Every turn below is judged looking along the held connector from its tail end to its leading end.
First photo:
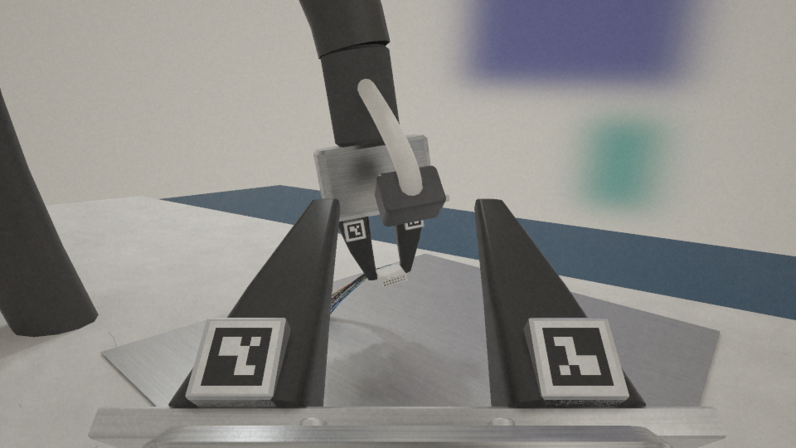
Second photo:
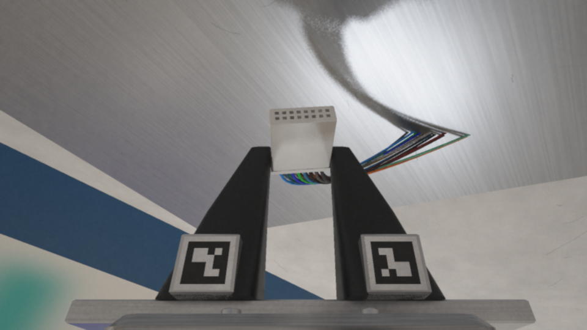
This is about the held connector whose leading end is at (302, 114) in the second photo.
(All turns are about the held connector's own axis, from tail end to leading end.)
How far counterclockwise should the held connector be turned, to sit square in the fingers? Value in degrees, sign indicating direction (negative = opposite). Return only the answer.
6

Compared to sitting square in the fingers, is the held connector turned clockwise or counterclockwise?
Clockwise
